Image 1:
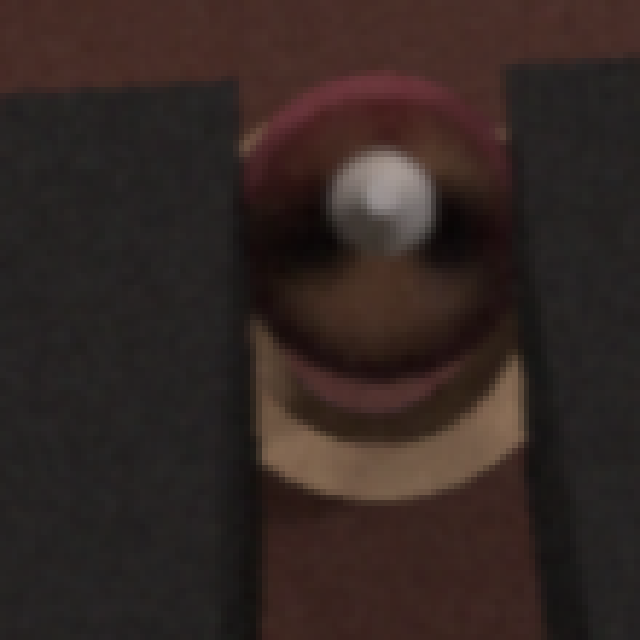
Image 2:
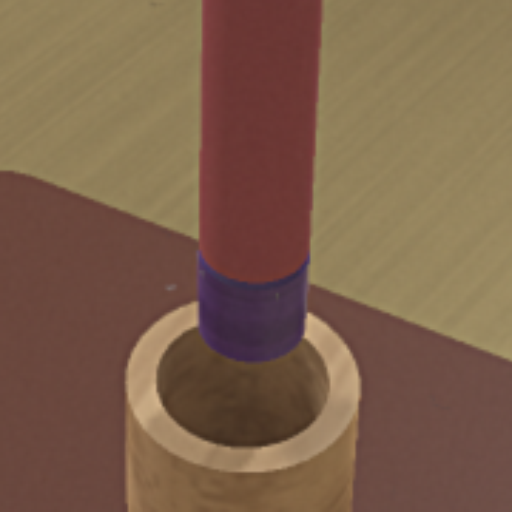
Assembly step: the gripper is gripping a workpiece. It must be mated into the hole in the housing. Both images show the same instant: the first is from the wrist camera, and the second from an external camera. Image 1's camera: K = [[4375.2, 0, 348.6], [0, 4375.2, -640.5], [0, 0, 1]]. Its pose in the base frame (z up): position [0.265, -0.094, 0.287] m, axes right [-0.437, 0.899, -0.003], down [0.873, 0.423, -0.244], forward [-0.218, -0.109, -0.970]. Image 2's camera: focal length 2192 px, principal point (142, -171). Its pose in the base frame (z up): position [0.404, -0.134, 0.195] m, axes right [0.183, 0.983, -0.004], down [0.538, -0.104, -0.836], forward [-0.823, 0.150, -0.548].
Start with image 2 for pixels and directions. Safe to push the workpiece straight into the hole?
Yes. It's lined up and straight, so slide it straight in.
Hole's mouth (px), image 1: (378, 292)
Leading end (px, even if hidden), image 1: (371, 315)
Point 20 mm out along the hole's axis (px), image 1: (380, 278)
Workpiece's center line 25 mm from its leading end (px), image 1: (373, 299)
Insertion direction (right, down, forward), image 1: [0.00, 0.24, 0.97]
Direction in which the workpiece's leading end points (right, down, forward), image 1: [0.00, 0.24, 0.97]
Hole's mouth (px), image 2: (242, 380)
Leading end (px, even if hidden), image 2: (251, 329)
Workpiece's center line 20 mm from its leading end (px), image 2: (256, 173)
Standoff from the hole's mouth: 9 mm
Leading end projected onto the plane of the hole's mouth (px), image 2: (249, 392)
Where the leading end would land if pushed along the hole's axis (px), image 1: (371, 320)

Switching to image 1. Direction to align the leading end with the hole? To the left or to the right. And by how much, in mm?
0 mm
